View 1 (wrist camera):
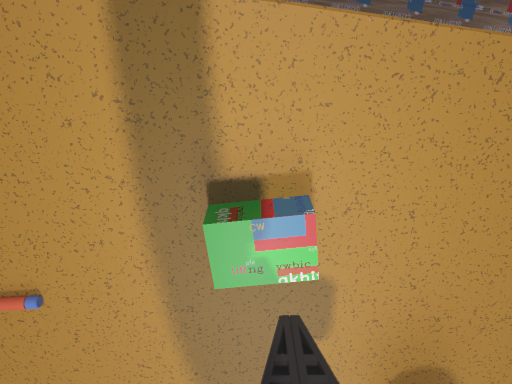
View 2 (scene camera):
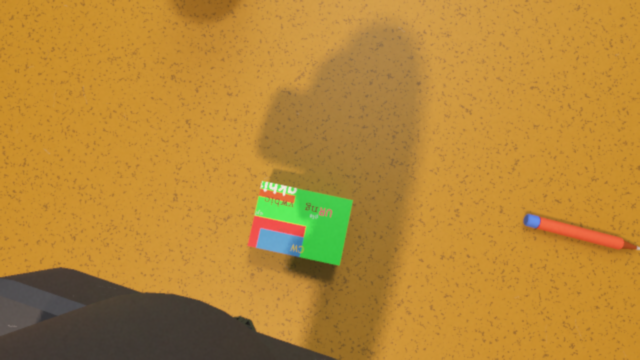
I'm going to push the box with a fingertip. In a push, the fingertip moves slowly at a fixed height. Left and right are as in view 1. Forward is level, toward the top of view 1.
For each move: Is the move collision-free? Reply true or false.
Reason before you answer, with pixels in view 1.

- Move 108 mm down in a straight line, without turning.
Path of the gripper's tip: (288, 327) to (271, 189)
Height above the table: 155 mm to 47 mm
Nothing is in the way.
Answer: true
